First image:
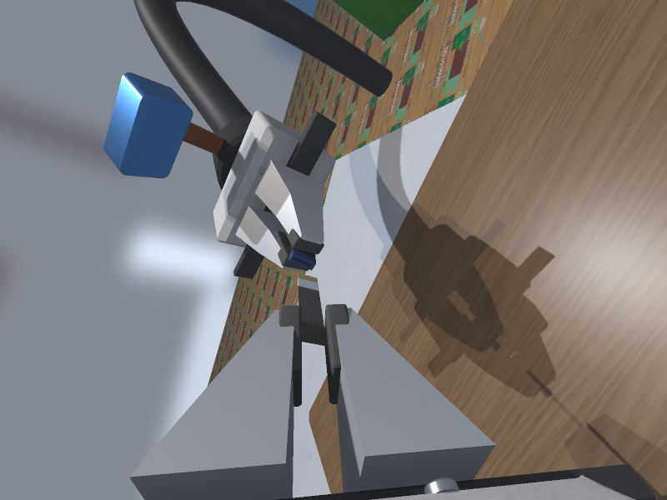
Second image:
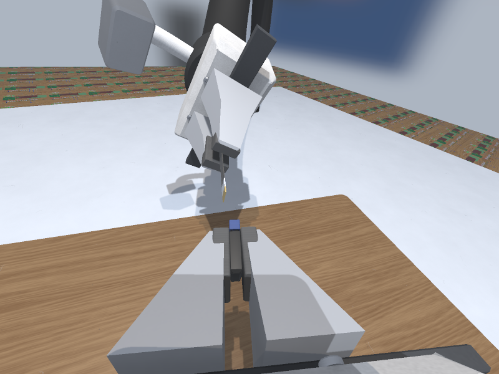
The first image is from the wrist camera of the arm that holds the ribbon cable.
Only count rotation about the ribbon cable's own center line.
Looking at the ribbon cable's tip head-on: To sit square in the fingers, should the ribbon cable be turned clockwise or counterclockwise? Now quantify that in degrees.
19° clockwise
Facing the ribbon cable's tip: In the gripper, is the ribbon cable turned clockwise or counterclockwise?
Counterclockwise
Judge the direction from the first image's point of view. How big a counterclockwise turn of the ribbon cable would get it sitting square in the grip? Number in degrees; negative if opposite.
+19
